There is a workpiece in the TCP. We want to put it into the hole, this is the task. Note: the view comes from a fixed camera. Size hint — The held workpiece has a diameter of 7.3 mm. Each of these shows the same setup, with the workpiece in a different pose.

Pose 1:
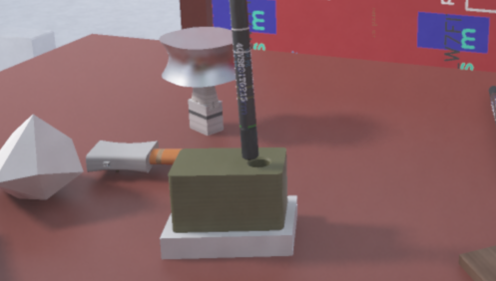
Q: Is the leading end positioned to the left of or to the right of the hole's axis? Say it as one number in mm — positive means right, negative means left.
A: -3.7
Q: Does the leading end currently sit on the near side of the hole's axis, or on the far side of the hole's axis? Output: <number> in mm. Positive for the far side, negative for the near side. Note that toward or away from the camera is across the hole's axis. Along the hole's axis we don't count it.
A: -2.4
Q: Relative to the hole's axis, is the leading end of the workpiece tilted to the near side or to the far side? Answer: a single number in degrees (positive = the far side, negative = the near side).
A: -5
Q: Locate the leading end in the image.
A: (250, 158)
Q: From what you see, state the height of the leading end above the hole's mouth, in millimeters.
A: 3.5

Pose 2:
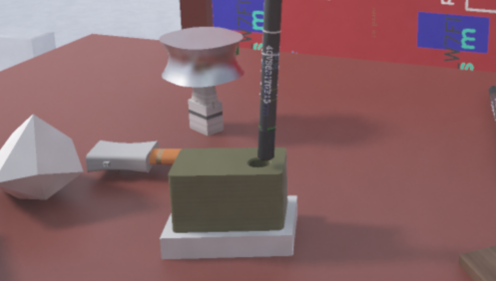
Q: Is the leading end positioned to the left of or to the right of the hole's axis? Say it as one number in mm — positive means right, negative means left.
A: 2.8
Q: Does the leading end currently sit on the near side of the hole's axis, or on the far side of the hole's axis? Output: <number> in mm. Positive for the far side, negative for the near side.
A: -4.2
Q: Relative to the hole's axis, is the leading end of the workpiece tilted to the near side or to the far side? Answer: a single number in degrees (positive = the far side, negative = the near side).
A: -1
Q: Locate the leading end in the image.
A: (265, 158)
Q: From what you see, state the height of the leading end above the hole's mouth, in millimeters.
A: 3.6

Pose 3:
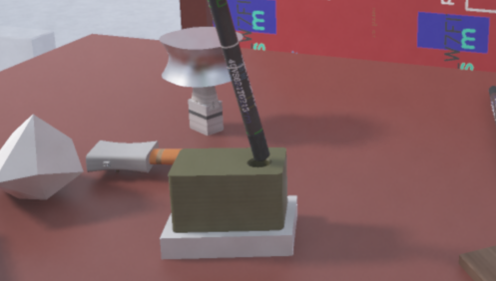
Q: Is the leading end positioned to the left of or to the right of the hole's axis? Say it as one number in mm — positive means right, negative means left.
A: 1.3
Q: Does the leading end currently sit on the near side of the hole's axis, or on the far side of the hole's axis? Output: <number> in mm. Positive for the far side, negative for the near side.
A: 0.9
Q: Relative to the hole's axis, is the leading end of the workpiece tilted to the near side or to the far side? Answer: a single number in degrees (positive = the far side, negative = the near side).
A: 9
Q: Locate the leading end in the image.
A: (262, 157)
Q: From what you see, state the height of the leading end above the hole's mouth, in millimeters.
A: 1.7

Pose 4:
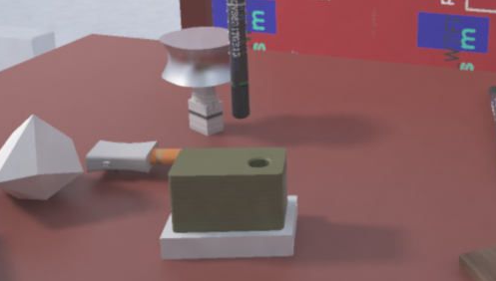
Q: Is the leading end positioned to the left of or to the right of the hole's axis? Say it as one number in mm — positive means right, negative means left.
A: -6.9
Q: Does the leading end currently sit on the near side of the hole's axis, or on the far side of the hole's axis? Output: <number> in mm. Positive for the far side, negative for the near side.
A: -9.9
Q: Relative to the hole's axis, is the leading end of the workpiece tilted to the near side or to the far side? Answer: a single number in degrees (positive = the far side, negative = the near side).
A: -2
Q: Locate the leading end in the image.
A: (241, 116)
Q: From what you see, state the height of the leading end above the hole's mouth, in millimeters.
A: 26.1

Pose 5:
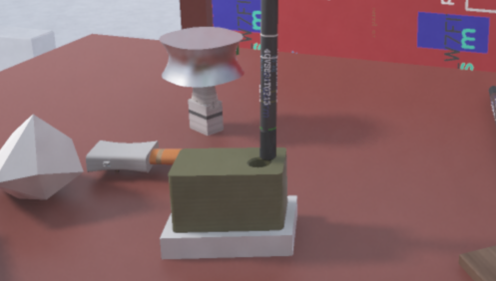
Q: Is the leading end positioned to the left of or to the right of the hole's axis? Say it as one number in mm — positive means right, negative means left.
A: 3.8
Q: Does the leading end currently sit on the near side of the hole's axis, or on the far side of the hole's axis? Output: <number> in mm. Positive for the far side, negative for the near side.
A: 3.1
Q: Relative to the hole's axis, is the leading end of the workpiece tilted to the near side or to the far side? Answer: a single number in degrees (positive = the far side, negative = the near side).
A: 1
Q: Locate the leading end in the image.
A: (267, 158)
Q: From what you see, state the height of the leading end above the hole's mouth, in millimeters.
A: 0.3

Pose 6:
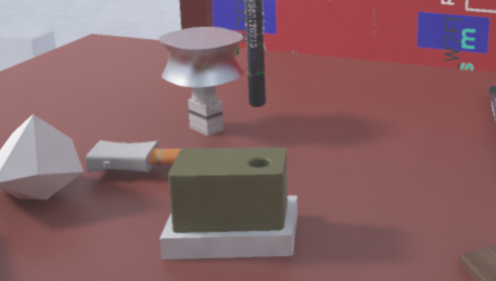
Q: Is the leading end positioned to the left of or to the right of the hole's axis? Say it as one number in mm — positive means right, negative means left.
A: 0.0
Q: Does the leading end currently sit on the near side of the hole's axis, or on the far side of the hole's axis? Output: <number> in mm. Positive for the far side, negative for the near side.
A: 0.0
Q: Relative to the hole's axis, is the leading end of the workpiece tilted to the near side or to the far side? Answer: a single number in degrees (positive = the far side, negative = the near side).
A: 0
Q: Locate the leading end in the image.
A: (257, 104)
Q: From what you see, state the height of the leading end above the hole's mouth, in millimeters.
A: 27.2
